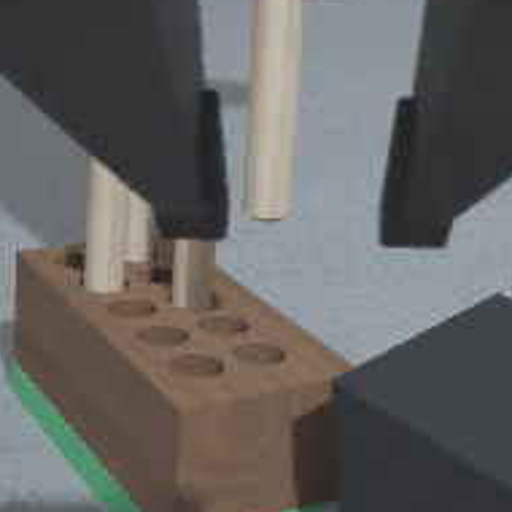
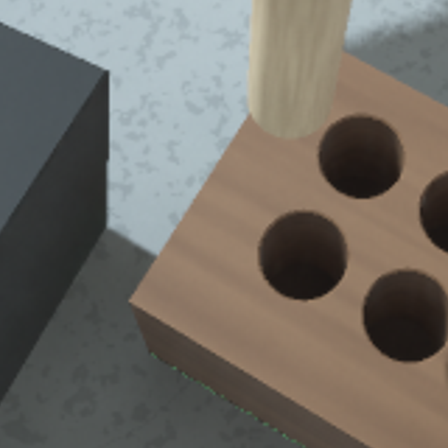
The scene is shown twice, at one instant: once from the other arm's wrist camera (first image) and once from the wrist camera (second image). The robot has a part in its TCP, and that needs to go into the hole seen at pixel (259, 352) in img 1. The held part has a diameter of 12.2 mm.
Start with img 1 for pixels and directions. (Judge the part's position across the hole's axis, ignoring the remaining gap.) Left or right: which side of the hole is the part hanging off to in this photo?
left
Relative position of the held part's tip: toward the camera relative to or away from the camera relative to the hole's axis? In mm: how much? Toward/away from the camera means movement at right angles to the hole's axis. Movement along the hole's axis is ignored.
Toward, 10.5 mm
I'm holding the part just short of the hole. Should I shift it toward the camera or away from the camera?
I should shift it away from the camera.
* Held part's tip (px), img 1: x=265, y=216
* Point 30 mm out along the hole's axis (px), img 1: x=270, y=251
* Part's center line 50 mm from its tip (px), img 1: x=278, y=20
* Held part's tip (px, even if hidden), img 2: x=289, y=101
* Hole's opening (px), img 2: x=304, y=255
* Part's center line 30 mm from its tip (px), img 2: x=300, y=12
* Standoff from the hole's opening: 43.3 mm
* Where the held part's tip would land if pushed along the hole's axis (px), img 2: x=289, y=194
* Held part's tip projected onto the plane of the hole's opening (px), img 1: x=249, y=368
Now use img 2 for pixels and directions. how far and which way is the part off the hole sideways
2.7 mm left
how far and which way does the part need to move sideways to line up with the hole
2.7 mm right
